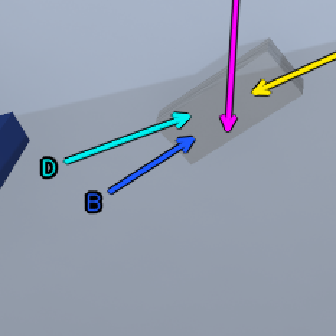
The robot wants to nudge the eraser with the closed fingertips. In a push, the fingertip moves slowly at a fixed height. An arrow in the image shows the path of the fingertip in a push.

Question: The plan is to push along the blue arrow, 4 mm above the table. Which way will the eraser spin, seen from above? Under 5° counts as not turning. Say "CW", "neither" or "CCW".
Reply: neither
